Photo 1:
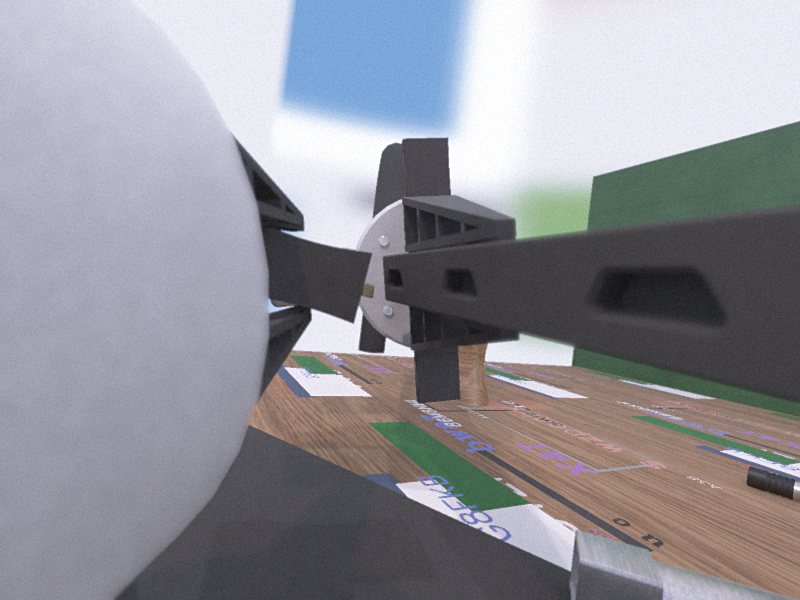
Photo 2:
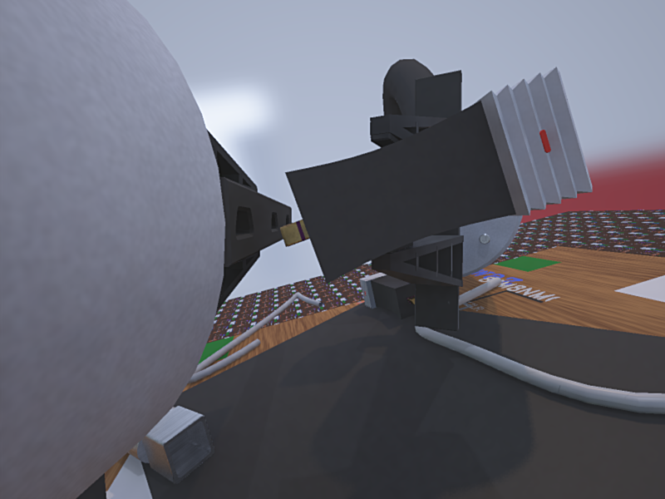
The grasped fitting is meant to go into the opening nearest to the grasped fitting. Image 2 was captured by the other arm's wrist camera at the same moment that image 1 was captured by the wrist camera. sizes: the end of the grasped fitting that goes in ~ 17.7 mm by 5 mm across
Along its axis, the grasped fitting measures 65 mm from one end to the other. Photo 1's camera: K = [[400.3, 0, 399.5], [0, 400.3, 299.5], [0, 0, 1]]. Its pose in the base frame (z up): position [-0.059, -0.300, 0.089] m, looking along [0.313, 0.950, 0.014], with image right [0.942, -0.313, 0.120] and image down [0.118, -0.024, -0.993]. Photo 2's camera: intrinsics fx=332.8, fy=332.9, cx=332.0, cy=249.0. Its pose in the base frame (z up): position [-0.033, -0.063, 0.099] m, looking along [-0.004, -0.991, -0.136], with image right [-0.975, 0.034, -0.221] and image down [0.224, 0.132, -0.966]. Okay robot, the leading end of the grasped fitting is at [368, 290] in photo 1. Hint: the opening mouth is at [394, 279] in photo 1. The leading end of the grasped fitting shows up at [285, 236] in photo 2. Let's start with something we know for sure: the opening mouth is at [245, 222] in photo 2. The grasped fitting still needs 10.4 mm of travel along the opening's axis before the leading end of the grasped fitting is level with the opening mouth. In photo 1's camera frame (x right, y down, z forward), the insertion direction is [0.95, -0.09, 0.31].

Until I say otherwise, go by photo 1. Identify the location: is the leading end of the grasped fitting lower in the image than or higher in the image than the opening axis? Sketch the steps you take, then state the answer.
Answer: Leading end at [368, 290], opening at [394, 279]
Gap along the axis ≈ 10.4 mm
Pushed straight in, it lands at [394, 288]
Its miss has a component of 9.3 px down in the image
Scale that way ≈ 2.55 px/mm
Offset = 9.3 / 2.55 = 3.6 mm
So: Lower
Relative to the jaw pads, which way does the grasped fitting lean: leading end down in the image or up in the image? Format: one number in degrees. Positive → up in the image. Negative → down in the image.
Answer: -19
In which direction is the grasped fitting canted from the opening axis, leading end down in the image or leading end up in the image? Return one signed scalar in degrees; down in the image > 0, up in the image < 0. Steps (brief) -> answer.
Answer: Leading end at [368, 290]
30 mm back along its center line: [290, 270]
If it were straight, that would be at [288, 297]
The difference has a component of 27.0 px up in the image
At about 2.78 px/mm, that's 27.0 / 2.78 = 9.7 mm
Its back end leans asin(9.7 / 30) = 19° that way, so its leading end points down in the image
So: 19
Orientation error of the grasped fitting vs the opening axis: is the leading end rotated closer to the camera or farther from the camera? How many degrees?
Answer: 1° farther
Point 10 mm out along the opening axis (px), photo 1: [369, 281]
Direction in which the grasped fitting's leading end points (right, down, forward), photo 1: [0.91, 0.24, 0.33]
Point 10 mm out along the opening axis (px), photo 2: [284, 221]
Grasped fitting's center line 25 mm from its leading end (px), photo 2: [376, 202]
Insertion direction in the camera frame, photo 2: [-1.00, 0.02, -0.03]
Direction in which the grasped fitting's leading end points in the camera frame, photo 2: [-0.94, 0.35, -0.01]
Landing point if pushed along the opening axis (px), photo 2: [245, 236]
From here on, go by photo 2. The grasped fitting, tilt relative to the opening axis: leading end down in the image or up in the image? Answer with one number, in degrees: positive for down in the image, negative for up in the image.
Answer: 19
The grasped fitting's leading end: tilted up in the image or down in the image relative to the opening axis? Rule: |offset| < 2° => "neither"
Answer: Down
